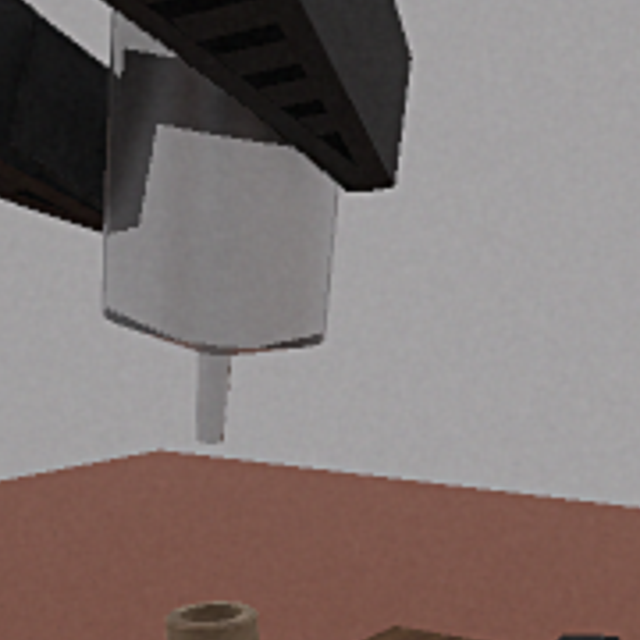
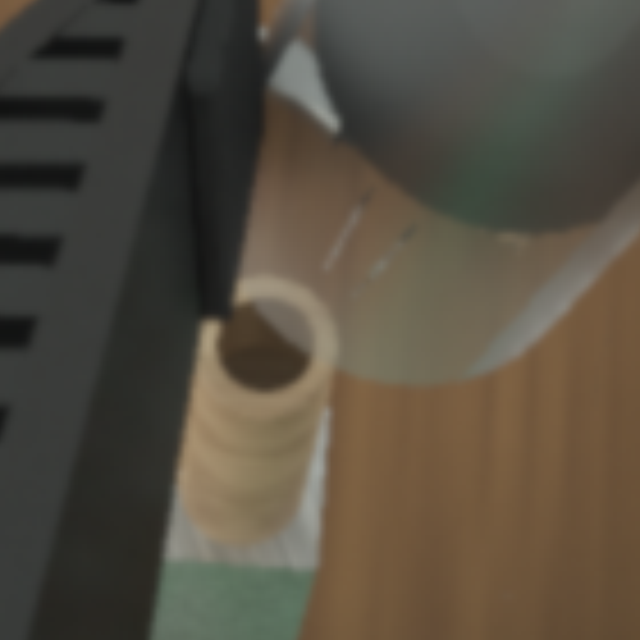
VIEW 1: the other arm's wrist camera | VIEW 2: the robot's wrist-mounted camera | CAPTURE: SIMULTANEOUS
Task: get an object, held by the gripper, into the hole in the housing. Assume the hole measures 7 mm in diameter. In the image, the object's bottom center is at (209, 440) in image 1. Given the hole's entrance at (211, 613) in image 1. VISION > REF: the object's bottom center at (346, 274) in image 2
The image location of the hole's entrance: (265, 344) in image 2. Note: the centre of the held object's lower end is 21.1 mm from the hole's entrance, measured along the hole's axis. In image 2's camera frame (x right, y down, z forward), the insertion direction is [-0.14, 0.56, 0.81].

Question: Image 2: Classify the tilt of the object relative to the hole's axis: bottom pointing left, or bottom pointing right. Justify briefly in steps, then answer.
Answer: Bottom at (346, 274)
30 mm back along its center line: (492, 64)
If it were straight, that would be at (399, 47)
The difference has a component of 95.3 px right
At about 19.46 px/mm, that's 95.3 / 19.46 = 4.9 mm
Its back end leans asin(4.9 / 30) = 9° that way, so its bottom points left
So: left
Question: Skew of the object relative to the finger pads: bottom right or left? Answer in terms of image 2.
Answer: left
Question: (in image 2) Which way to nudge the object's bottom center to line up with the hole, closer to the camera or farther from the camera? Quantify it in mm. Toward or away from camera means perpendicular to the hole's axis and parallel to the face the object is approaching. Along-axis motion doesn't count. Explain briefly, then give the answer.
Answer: Image 2: bottom at (346, 274), hole at (265, 344)
Image 1: bottom at (209, 440), hole at (211, 613)
Let g be the gap along the axis, d the offset away from image 2's camera, and s the offset to the right in image 2
s ≈ 4.3 mm
In image 2 it looks 4.9 mm out along the axis: 0.35 g + 0.93 d - 0.03 s = 4.9
In image 1 it looks 18.8 mm out along the axis: 0.96 g + 0.19 d - 0.21 s = 18.8
Solving: g = 21.0 mm, d = -2.5 mm
So: 2.5 mm farther
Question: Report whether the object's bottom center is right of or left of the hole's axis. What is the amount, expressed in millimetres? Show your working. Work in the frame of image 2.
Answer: Bottom at (346, 274), hole at (265, 344)
Gap along the axis ≈ 21.1 mm
Pushed straight in, it lands at (319, 391)
Its miss has a component of 62.3 px right
Scale that way ≈ 14.36 px/mm
Offset = 62.3 / 14.36 = 4.3 mm
So: 4.3 mm right
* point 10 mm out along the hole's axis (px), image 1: (205, 529)
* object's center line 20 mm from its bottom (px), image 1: (221, 253)
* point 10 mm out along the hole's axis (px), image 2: (274, 289)
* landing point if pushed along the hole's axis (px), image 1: (221, 625)
